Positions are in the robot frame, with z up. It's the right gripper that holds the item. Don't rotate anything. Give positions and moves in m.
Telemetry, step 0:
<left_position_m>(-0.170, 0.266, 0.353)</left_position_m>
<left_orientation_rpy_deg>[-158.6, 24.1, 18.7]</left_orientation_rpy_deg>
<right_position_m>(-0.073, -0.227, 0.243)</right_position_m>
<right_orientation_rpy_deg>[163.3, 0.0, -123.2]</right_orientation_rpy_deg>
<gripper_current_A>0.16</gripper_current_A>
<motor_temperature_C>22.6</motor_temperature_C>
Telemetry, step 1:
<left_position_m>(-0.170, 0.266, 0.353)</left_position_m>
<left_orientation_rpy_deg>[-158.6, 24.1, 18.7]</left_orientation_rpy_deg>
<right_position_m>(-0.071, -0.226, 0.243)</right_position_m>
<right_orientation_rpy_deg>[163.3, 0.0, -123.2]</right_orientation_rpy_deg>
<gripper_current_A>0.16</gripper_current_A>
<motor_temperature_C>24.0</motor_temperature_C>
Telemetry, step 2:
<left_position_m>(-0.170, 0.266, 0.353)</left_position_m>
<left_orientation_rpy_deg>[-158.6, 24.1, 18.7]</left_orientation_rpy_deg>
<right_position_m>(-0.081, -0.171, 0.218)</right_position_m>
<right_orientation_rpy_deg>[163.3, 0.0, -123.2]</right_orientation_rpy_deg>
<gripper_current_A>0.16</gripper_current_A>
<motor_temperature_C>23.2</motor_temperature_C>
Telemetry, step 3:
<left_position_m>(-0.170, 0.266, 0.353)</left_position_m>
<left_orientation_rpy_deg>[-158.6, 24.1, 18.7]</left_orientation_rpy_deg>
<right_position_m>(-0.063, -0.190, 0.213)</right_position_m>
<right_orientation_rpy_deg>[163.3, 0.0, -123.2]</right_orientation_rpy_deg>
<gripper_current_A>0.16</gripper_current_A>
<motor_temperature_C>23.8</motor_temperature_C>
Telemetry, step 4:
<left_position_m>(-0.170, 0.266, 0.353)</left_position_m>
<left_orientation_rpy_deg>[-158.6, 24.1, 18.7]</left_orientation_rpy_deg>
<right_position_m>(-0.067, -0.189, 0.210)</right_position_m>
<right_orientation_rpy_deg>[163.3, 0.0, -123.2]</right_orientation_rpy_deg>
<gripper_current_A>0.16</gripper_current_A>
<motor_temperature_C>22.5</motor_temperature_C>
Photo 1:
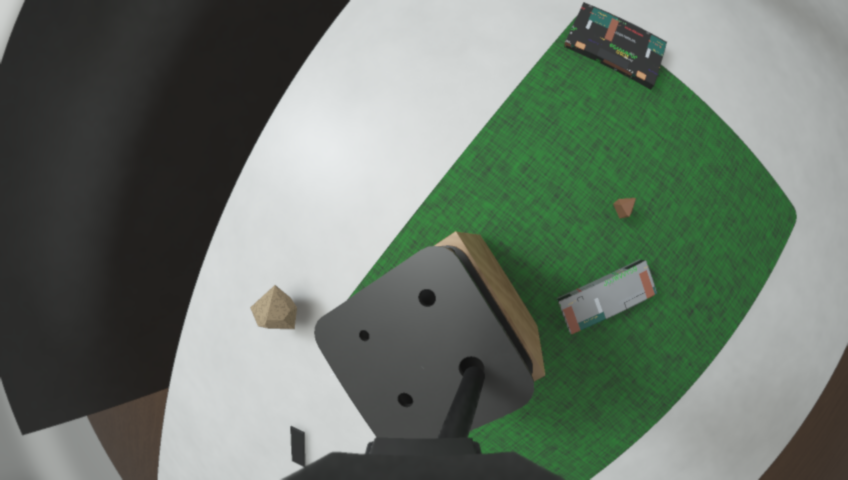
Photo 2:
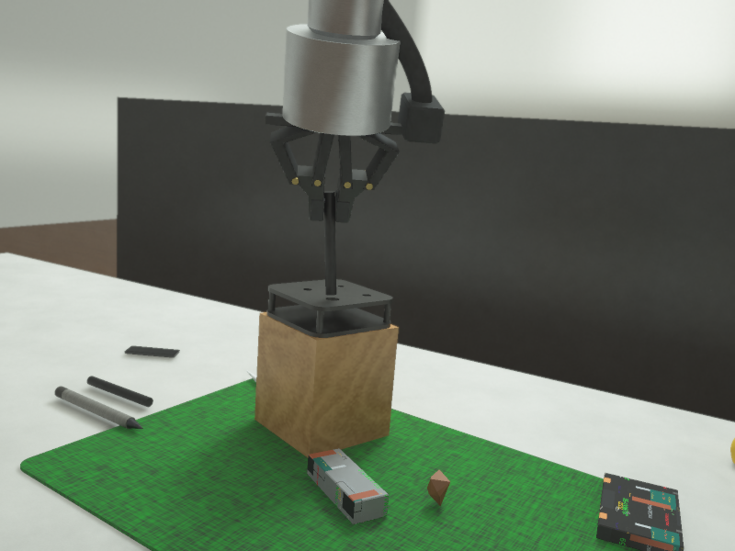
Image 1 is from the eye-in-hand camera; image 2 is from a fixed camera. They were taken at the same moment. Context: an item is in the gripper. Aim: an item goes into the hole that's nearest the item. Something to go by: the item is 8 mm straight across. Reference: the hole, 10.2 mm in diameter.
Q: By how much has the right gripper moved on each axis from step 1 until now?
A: (0.004, 0.037, -0.033)

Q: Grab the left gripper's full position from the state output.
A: (-0.170, 0.266, 0.353)

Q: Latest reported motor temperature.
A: 22.5 C
